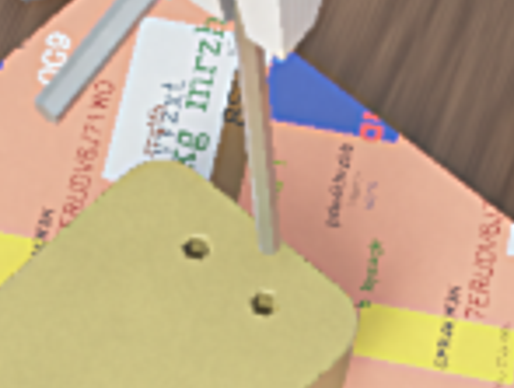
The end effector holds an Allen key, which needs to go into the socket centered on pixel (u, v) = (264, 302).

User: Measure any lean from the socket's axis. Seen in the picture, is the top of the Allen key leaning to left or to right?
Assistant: left
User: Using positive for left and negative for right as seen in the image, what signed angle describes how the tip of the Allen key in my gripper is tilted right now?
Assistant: -6°
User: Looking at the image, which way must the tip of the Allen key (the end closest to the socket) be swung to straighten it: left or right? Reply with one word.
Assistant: left
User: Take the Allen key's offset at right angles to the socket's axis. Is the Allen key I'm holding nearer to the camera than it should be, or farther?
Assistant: It's farther than it should be.
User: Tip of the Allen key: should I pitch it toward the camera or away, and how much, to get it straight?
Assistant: Toward, 8°
